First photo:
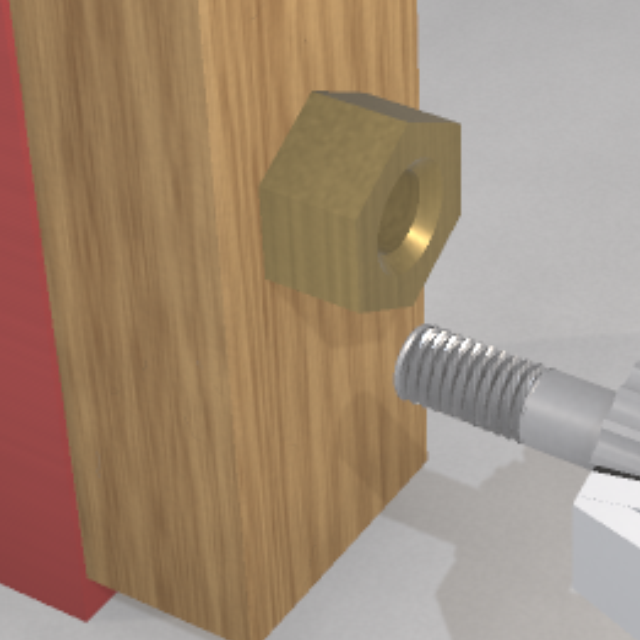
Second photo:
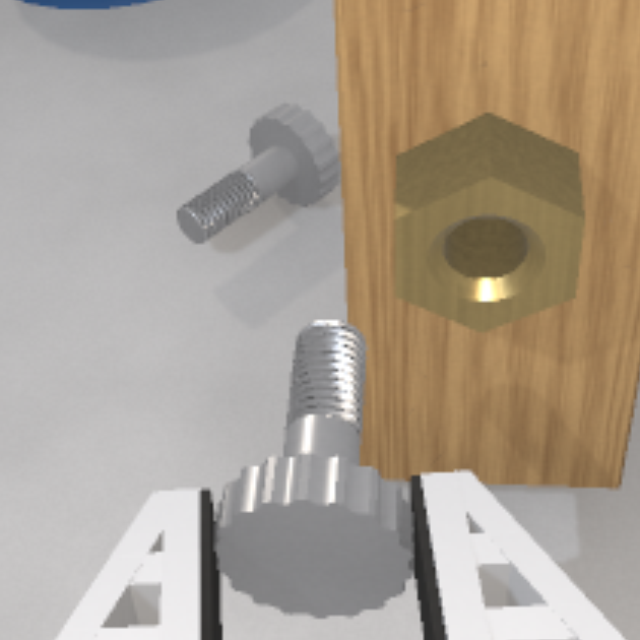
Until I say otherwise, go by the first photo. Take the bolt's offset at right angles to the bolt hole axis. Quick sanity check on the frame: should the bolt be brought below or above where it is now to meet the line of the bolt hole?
Above

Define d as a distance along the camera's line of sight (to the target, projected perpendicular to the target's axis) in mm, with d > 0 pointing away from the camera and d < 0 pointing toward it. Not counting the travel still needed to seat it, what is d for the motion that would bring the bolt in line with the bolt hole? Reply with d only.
10

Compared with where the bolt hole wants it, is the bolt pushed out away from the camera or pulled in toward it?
Pulled in
